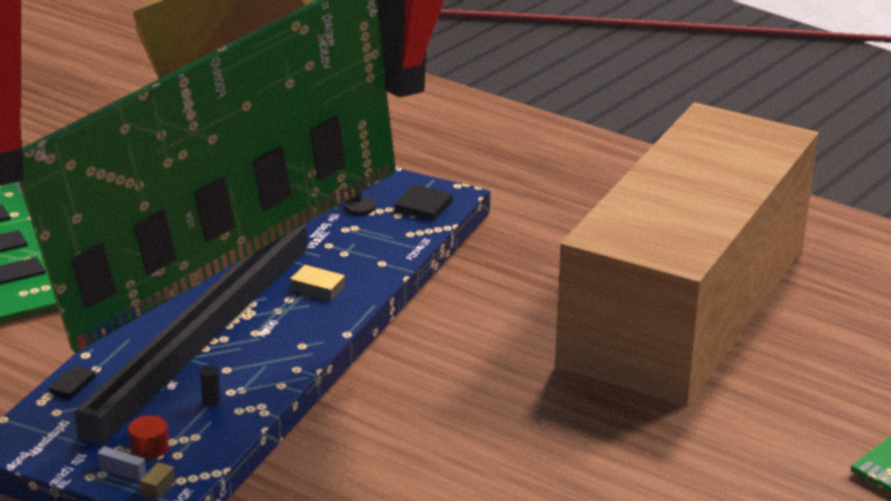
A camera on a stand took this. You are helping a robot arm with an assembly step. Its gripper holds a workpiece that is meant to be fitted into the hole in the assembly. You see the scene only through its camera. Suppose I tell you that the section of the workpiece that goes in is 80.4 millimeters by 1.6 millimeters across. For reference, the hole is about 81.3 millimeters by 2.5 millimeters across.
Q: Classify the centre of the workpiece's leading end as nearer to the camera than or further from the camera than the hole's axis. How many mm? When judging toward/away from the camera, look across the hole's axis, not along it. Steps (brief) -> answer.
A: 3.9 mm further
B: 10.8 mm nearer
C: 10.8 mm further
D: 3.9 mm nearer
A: Leading end at (240, 257), hole at (199, 309)
Gap along the axis ≈ 18.9 mm
Pushed straight in, it lands at (246, 333)
Its miss has a component of 27.4 px nearer to the camera
Scale that way ≈ 2.54 px/mm
Offset = 27.4 / 2.54 = 10.8 mm
So: B
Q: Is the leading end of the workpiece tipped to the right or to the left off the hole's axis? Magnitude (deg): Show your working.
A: Leading end at (240, 257)
50 mm back along its center line: (200, 61)
If it were straight, that would be at (226, 34)
The difference has a component of 27.7 px to the left
At about 5.34 px/mm, that's 27.7 / 5.34 = 5.2 mm
Its rear end leans asin(5.2 / 50) = 6° that way, so its leading end points to the right
So: Right, 6°
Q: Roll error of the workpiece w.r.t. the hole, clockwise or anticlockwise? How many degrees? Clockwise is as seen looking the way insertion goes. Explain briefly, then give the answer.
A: Across its leading end, its midline runs from (81, 347) to (387, 174)
Matched to the hole, that would run from (143, 383) to (326, 146)
So it's rolled about 26° clockwise
So: Clockwise, 26°
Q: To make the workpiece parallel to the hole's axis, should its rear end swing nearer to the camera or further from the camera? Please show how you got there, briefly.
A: If it were straight, the workpiece would be seen about 59° from end-on
It's seen about 48° from end-on
Its rear end leans 59 - 48 = 11° nearer to the camera, so its leading end points further from the camera
So: Further
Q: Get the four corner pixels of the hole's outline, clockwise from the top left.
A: (89, 404), (284, 225), (294, 227), (99, 407)
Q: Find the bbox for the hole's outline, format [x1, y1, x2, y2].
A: [89, 225, 294, 407]
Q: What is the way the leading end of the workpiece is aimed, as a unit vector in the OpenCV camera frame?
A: [0.04, 0.69, 0.72]
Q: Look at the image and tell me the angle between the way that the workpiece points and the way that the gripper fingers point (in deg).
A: 19°
